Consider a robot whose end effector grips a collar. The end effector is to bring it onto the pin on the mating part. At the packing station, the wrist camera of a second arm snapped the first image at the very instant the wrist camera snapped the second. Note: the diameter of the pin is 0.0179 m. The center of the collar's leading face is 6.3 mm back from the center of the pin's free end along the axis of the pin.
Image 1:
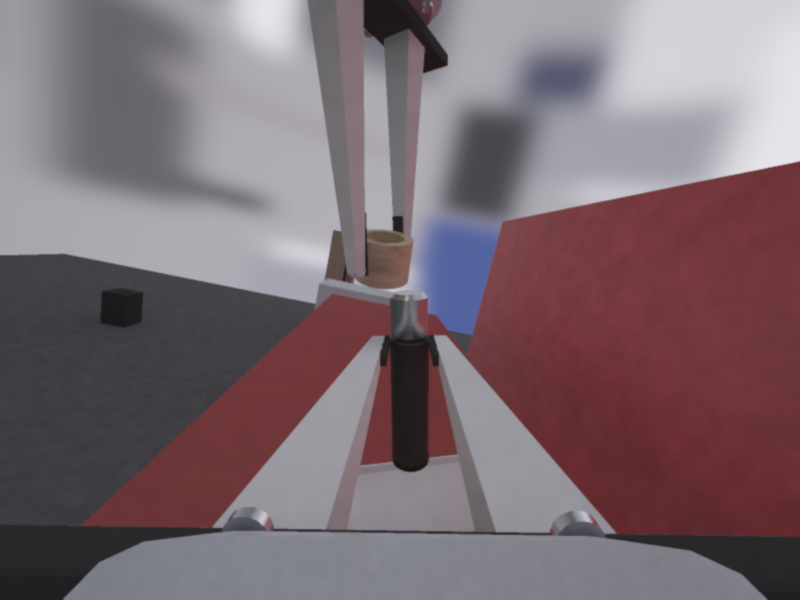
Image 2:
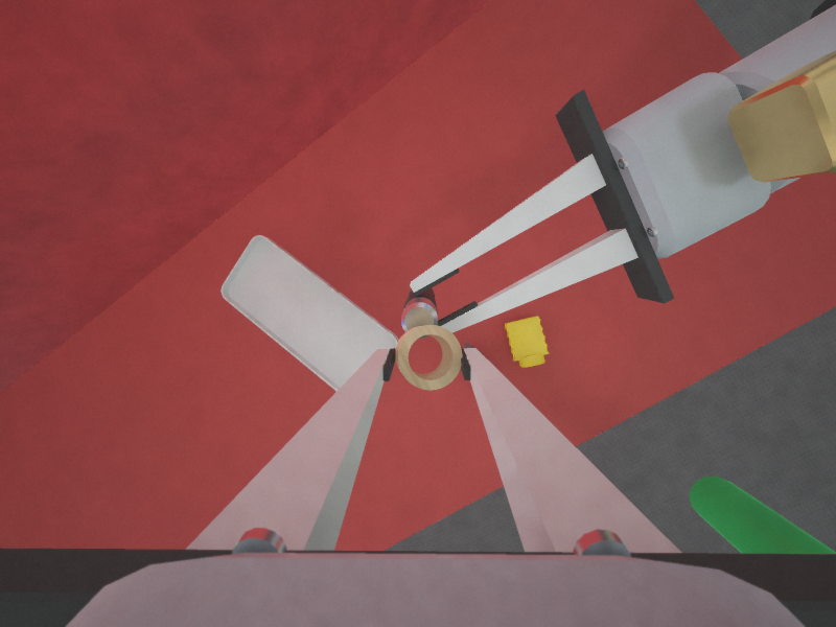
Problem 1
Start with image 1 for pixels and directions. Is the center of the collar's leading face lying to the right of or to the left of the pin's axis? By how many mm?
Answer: 13.1 mm left
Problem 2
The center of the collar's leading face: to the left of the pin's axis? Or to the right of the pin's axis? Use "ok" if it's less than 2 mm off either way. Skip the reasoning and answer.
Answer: left
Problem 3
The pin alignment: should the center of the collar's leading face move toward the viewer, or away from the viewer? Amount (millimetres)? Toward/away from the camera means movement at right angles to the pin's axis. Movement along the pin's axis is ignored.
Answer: 6.1 mm toward
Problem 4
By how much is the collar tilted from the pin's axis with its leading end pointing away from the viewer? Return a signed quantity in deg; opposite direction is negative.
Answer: 16
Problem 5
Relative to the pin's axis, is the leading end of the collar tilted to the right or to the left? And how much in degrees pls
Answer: 7 degrees left
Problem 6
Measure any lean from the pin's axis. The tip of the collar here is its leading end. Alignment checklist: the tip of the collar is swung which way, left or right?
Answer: left
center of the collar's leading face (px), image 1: (381, 277)
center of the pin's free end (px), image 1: (408, 292)
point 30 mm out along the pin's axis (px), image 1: (408, 227)
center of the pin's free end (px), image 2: (419, 321)
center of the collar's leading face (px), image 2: (423, 354)
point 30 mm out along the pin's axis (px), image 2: (417, 337)
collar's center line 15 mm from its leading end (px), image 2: (428, 356)
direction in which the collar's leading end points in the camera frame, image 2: [-0.14, 0.07, 0.99]
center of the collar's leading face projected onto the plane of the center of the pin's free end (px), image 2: (423, 350)
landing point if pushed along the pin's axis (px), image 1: (381, 290)
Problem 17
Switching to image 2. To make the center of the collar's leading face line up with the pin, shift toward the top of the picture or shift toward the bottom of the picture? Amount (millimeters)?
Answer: 14.3 mm up
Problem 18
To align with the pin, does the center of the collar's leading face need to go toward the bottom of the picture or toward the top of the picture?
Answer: up
